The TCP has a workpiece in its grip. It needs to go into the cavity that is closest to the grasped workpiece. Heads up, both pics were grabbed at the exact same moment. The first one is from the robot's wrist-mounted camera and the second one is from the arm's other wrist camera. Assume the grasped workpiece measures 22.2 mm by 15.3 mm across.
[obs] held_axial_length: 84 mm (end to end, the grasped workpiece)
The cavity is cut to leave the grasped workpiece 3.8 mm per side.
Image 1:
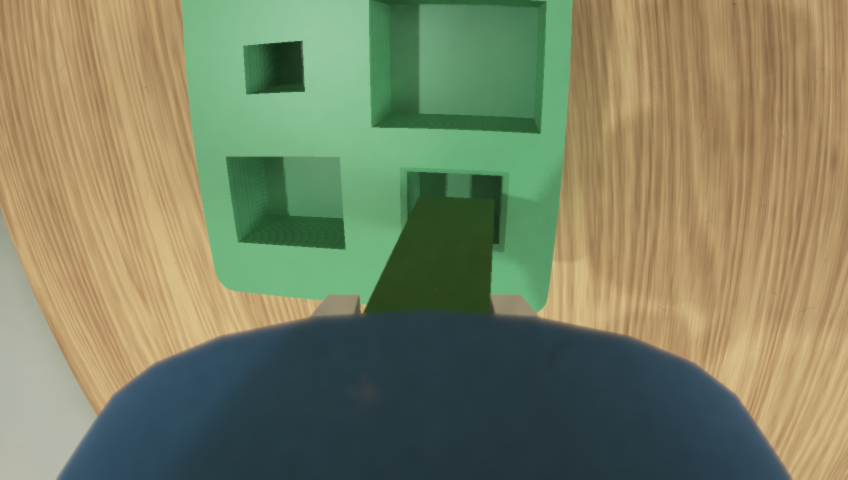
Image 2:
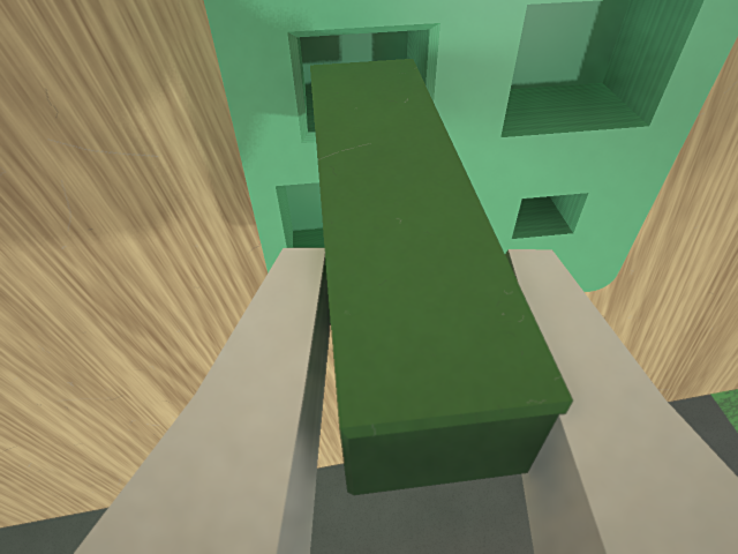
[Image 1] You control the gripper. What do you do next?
It's lined up and straight, so slide it straight in.
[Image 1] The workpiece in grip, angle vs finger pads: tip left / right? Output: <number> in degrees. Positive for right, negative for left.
8.3
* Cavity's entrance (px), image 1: (453, 210)
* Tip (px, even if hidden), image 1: (456, 220)
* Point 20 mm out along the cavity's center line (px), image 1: (446, 235)
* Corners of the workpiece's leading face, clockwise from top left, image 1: (422, 197), (491, 200), (489, 243), (422, 239)
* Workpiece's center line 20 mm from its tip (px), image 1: (449, 248)
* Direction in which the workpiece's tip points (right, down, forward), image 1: [0.14, -0.40, 0.90]
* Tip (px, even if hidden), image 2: (362, 95)
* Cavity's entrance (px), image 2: (365, 87)
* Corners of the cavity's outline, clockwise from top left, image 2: (297, 40), (431, 32), (424, 127), (308, 136)
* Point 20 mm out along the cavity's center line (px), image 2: (376, 129)
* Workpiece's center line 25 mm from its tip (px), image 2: (376, 153)
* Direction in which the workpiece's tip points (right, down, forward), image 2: [-0.12, -0.71, 0.70]
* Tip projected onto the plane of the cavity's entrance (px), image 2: (359, 83)
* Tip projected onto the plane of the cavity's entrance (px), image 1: (457, 213)
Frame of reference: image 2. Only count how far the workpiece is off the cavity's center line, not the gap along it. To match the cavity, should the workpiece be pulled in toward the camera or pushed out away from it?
Pushed out
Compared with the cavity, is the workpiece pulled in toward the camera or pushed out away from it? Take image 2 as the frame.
Pulled in
